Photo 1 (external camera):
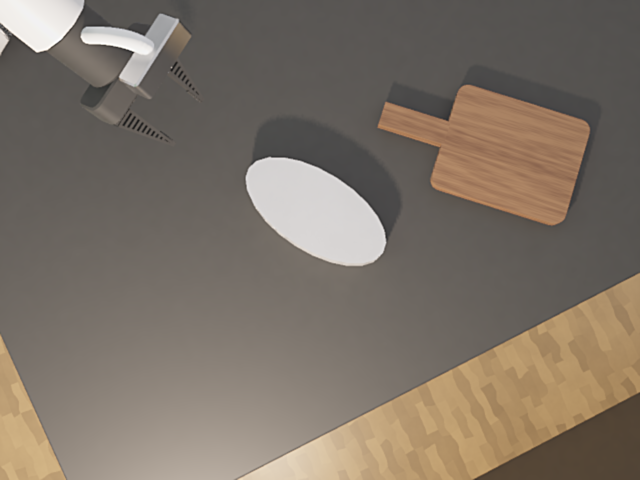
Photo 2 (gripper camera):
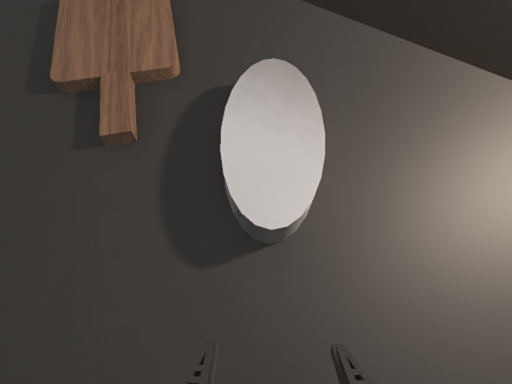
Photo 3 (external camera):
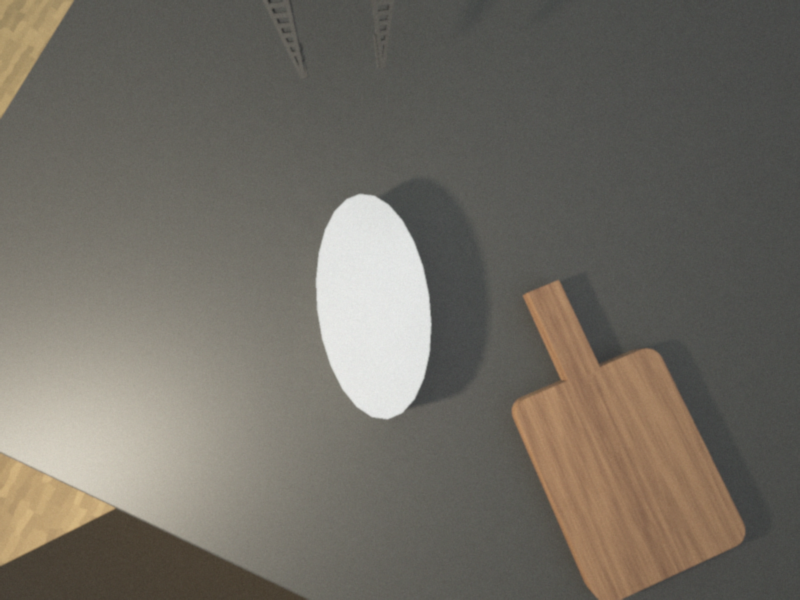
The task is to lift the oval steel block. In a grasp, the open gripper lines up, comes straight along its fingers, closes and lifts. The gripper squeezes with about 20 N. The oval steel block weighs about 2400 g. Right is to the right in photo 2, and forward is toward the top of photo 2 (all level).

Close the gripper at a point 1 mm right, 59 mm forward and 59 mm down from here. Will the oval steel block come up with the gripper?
No
